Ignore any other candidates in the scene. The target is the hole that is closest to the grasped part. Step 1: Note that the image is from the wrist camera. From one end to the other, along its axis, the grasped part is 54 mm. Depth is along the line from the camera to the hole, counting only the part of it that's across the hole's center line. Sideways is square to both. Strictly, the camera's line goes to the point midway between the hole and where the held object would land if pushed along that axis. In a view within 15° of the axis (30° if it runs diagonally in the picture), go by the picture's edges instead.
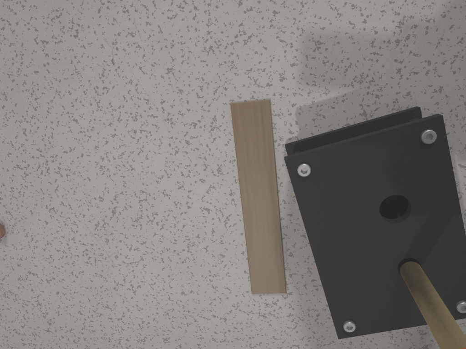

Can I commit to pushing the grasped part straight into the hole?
Yes. It's lined up and straight, so push it straight in.
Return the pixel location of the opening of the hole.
(409,267)
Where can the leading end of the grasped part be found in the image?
(410,270)
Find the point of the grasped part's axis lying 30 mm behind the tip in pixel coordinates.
(443,326)
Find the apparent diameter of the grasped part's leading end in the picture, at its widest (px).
21 px
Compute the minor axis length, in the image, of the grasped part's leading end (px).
18 px
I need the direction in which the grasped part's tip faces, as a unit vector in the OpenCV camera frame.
[0.14, -0.28, 0.95]
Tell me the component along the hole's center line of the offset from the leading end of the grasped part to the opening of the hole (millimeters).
1.7 mm
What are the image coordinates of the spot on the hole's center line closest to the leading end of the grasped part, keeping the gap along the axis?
(410,270)
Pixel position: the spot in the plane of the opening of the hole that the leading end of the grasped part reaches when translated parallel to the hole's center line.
(409,267)
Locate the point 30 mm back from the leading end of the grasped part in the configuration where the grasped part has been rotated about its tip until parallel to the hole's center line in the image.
(443,326)
